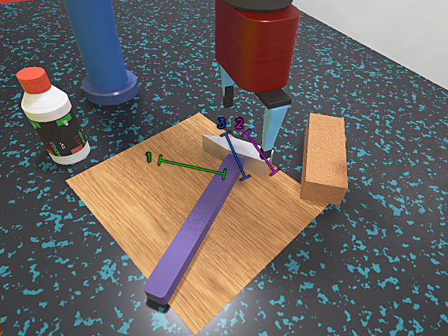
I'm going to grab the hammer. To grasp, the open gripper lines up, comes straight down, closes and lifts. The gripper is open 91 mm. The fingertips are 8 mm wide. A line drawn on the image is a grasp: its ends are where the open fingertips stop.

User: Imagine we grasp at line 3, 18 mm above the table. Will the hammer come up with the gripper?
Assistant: Yes
